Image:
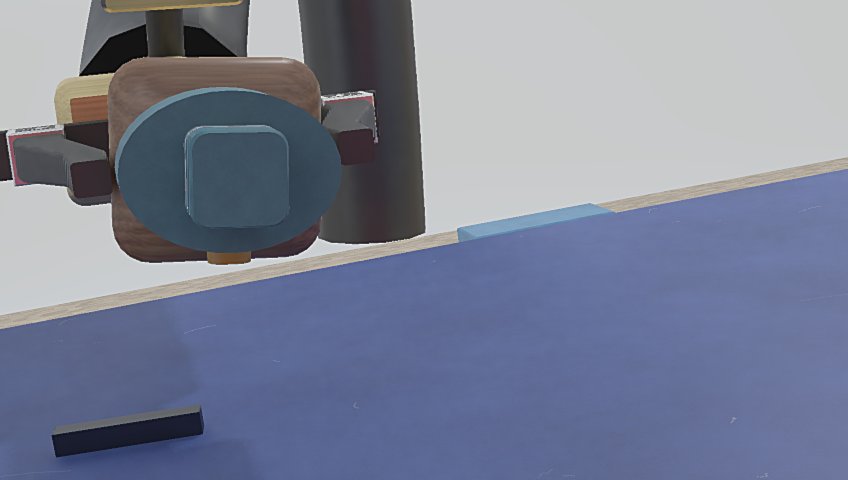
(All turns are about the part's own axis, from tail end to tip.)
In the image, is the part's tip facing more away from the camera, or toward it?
Toward
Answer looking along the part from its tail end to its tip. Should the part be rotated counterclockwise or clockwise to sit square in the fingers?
Clockwise
